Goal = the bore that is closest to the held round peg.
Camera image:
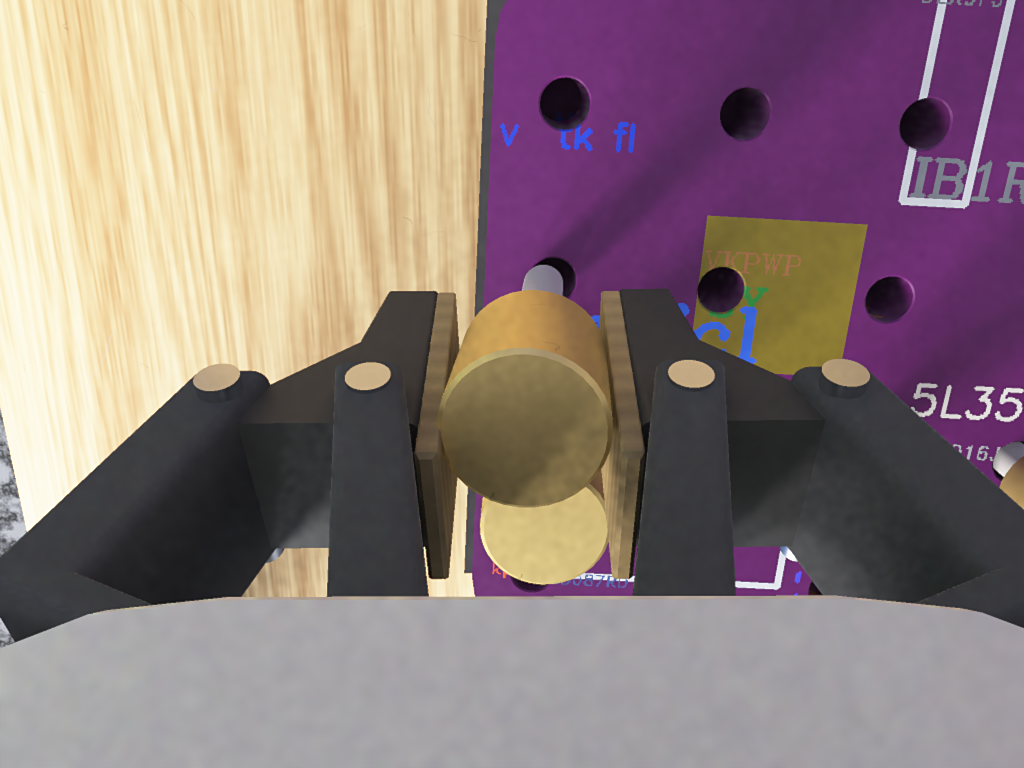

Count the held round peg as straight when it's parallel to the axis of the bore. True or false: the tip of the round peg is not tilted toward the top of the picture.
False
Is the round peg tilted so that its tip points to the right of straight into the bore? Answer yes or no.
yes
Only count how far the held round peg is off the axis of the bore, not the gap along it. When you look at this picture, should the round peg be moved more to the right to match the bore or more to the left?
right
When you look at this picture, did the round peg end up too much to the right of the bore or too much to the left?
left
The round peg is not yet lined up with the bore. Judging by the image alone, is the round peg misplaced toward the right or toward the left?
Toward the left
